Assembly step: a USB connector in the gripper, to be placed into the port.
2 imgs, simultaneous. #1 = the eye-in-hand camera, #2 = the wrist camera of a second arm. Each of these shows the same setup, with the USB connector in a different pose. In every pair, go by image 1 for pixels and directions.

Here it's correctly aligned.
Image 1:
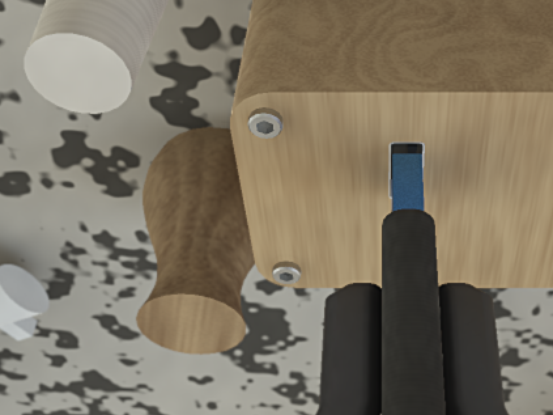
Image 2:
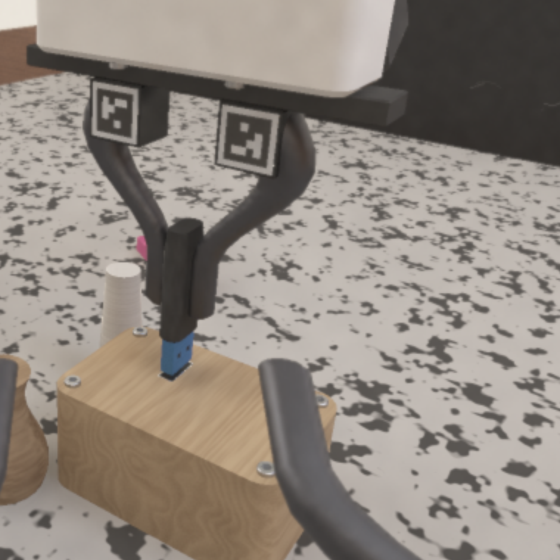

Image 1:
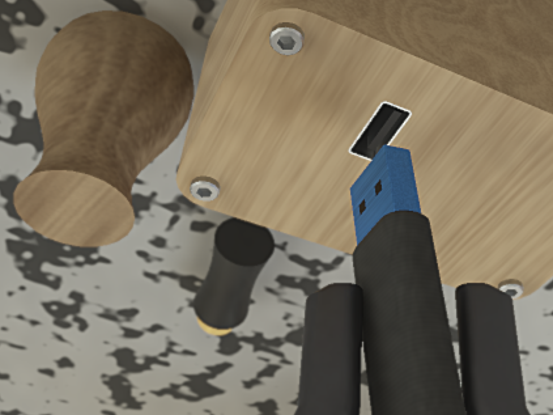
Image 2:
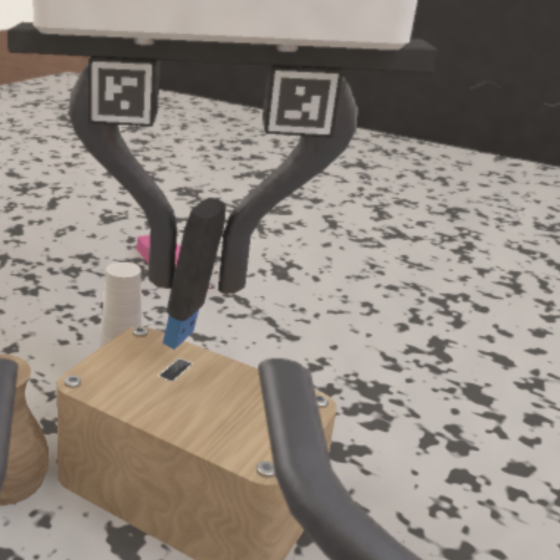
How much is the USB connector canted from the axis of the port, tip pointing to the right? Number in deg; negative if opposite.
-8

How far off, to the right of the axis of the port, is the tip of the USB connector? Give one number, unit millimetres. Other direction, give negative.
0.0

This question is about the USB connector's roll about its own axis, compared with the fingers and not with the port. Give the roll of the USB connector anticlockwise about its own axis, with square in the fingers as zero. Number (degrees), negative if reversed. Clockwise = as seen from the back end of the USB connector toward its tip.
-27

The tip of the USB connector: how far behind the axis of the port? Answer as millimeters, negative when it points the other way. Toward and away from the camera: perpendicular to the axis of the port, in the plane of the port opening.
-2.2

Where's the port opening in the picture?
[379, 132]

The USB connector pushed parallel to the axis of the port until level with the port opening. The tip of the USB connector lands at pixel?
[379, 122]

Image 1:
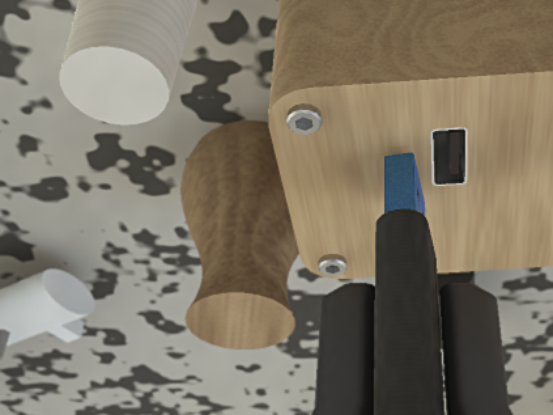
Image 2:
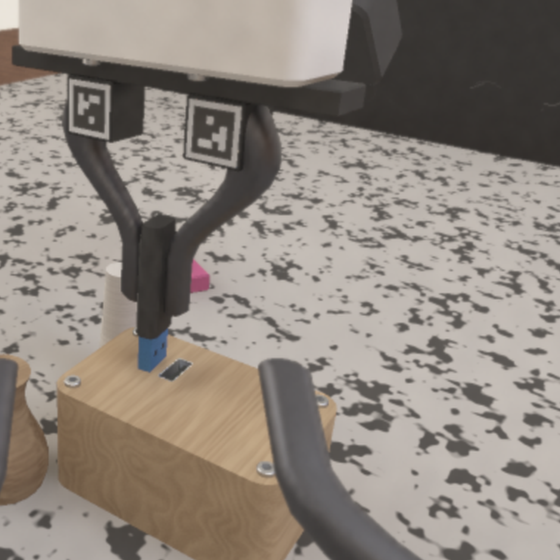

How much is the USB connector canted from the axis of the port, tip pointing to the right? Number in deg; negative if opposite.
1

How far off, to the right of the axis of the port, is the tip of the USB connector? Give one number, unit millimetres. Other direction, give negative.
-7.1

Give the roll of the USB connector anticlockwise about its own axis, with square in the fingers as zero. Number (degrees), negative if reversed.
11

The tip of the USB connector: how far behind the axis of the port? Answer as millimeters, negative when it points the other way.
2.8

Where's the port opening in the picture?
[449, 157]

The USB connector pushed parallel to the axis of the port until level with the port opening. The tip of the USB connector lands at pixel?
[404, 173]

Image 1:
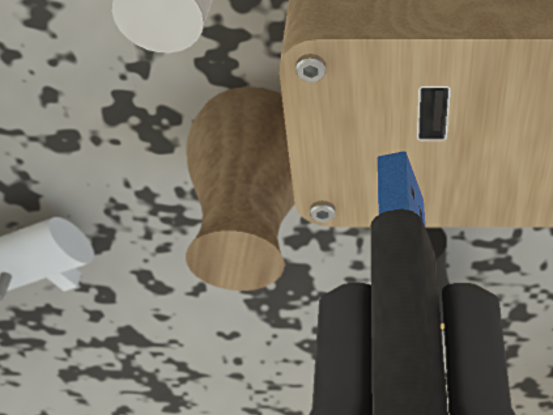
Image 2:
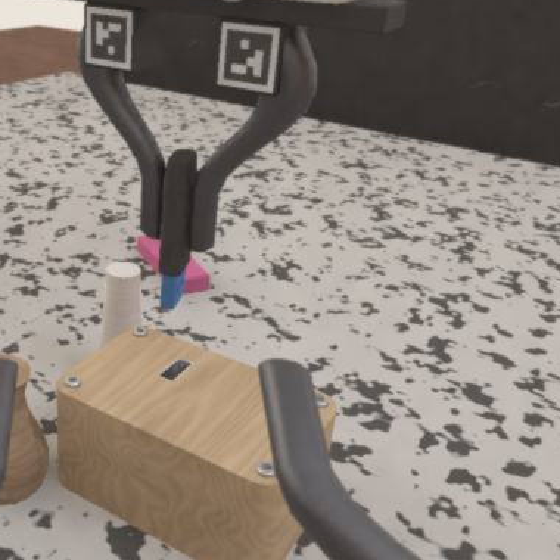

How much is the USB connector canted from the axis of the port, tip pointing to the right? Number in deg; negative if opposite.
-1

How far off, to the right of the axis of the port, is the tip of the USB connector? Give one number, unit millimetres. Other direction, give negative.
-5.7

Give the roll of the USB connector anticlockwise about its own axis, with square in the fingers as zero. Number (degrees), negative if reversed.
15

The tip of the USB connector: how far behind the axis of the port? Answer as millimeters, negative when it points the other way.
-5.6

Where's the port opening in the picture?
[433, 114]

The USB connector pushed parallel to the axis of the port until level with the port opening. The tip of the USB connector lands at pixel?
[399, 91]

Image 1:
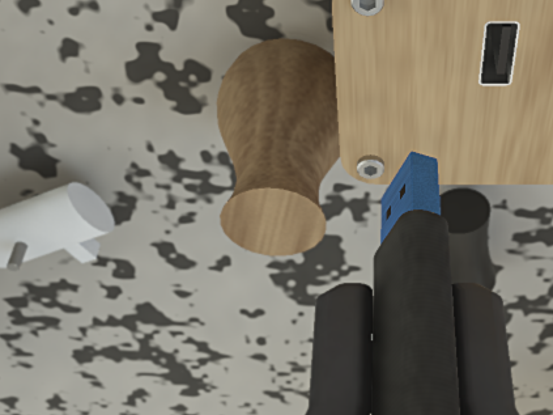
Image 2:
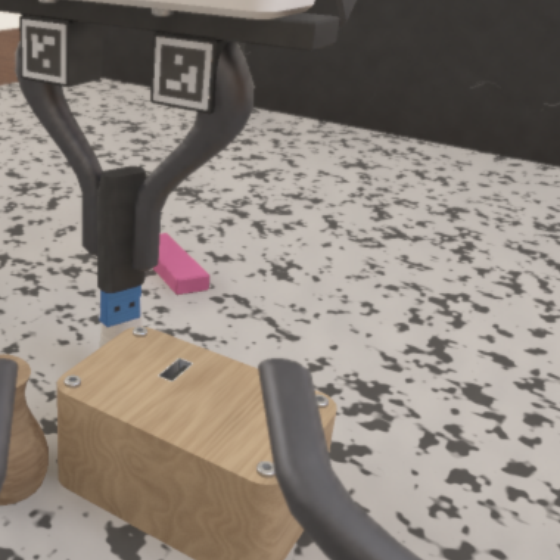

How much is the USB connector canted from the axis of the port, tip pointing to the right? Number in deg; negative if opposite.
0

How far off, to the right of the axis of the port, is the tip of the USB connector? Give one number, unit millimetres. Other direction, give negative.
-15.8

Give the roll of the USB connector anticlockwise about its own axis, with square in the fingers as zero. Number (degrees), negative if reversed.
-23

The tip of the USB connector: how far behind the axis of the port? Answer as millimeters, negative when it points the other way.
8.5

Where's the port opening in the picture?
[498, 54]

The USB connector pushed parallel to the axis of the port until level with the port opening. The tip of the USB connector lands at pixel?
[406, 102]
